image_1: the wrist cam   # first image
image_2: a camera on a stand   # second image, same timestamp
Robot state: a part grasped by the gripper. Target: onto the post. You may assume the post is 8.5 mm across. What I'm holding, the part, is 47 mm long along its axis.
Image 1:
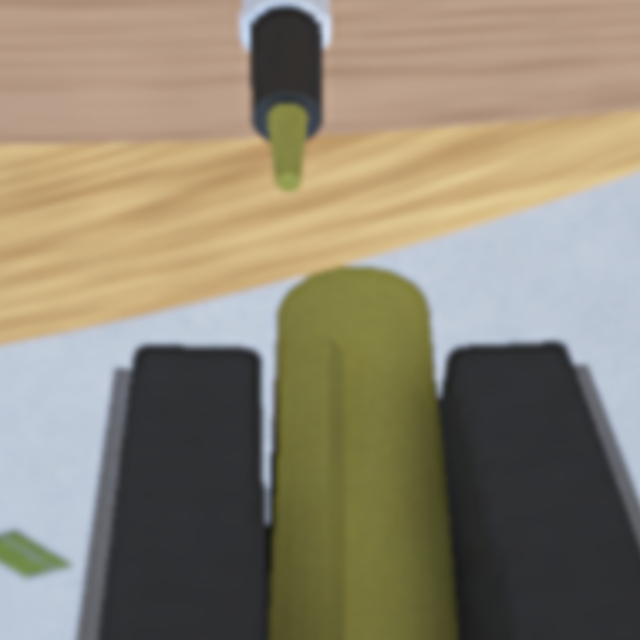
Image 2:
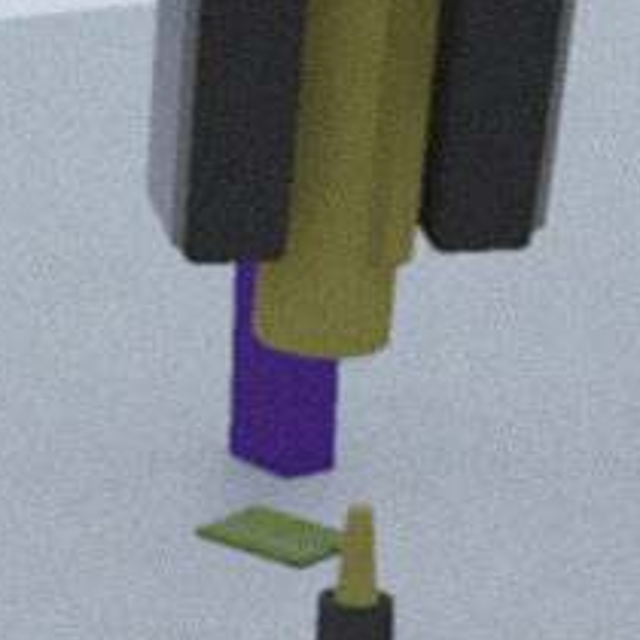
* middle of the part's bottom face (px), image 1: [353, 315]
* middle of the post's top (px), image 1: [288, 182]
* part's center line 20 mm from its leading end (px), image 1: [357, 505]
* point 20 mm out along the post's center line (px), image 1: [290, 340]
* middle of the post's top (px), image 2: [360, 508]
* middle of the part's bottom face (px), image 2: [320, 337]
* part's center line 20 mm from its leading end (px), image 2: [338, 139]
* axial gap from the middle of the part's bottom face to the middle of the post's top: 19 mm
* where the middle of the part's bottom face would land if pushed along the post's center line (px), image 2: [313, 516]
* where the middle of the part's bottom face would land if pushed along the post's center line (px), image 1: [343, 170]

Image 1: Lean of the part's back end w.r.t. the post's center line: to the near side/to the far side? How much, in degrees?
3.3° to the near side

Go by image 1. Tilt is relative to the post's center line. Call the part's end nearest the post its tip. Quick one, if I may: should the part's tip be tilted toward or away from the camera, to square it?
Toward

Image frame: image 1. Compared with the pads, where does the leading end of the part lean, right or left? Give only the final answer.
right

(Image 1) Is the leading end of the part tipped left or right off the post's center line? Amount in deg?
1.7° right

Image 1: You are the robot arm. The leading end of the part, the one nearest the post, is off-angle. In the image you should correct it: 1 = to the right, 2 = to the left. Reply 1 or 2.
2

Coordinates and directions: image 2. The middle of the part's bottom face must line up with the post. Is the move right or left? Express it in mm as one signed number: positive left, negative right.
-5

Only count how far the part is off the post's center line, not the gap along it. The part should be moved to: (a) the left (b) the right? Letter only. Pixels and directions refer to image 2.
b

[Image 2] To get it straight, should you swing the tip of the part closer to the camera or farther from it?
closer

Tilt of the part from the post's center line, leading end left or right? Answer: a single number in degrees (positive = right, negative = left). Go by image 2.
-2.8

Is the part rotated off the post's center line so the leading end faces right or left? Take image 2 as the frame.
left
